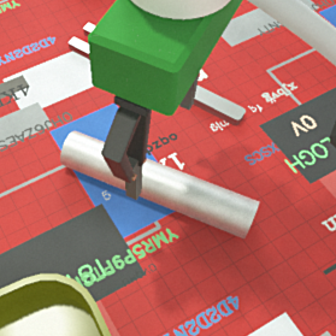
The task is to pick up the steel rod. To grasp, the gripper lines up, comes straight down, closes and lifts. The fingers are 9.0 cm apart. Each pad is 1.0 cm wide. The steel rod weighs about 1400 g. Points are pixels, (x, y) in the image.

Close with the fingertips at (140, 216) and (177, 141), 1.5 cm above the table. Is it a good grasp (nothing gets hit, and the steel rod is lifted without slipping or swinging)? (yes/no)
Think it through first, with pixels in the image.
Way in: clear.
The fingers overlap it by 2.1 cm from their tips.
Width at the pads: 3.4 cm
Once gripped, the pads press on it head-on.
Weight: about 1400 g
Center of mass: (156, 182), 0.0 cm horizontally from the middle of where it's gripped
The pads can hold that.
Answer: yes
